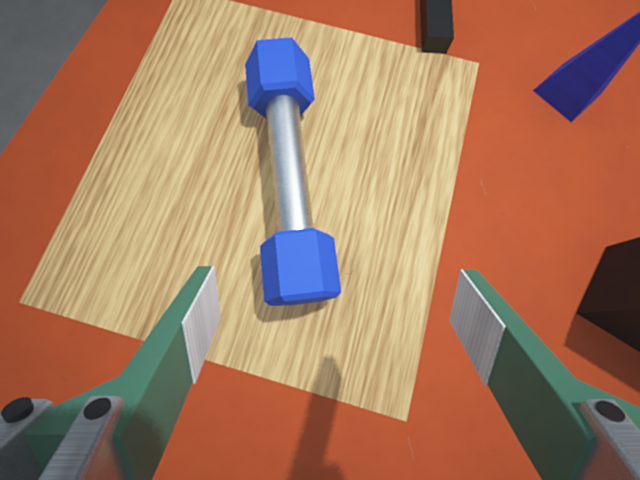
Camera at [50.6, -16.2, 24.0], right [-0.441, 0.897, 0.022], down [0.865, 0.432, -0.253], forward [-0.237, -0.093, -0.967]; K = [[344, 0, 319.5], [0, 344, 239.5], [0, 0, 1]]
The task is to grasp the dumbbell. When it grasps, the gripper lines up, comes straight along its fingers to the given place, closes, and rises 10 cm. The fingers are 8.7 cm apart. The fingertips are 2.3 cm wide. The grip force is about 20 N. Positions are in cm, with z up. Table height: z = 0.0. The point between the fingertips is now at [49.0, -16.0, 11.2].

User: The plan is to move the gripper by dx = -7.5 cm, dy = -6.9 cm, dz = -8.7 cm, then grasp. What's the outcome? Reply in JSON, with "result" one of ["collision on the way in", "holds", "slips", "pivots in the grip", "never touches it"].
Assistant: {"result": "holds"}

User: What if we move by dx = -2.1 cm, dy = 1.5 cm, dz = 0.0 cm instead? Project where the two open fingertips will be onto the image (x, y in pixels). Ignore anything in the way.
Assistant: [281, 261] and [510, 264]

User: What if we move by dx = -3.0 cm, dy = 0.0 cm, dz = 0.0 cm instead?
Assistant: [258, 222] and [481, 225]

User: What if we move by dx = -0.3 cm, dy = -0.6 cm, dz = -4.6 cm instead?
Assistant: [234, 292] and [408, 294]
